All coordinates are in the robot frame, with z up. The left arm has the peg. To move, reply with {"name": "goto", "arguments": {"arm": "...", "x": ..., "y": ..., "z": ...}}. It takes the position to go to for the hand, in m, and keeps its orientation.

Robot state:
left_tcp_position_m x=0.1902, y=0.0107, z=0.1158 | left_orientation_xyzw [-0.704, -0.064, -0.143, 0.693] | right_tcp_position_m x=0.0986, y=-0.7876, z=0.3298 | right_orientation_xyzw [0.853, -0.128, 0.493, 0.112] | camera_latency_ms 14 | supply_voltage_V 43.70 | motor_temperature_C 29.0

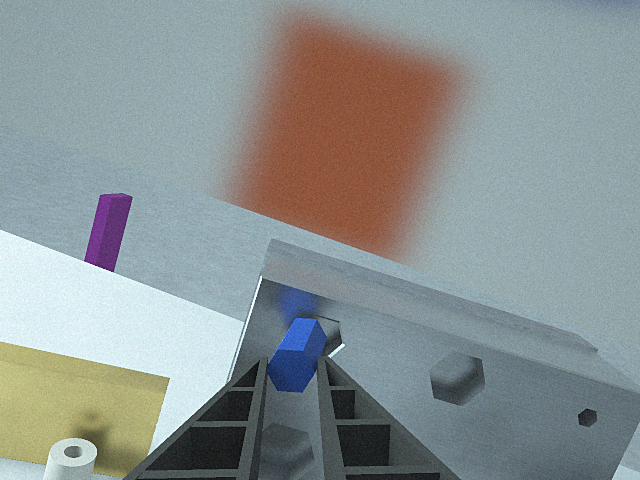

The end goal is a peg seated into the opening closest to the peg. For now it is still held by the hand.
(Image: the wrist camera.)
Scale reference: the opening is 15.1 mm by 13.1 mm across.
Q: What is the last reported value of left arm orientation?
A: [-0.704, -0.064, -0.143, 0.693]
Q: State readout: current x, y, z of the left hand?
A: x=0.1902, y=0.0107, z=0.1158
